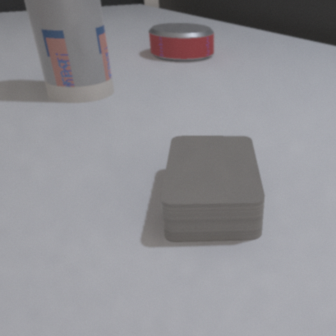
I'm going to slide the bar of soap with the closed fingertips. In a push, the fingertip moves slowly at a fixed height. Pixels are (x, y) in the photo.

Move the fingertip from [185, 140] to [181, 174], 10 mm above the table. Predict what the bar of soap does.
It slides, and turns counterclockwise by about 15° (seen from above).
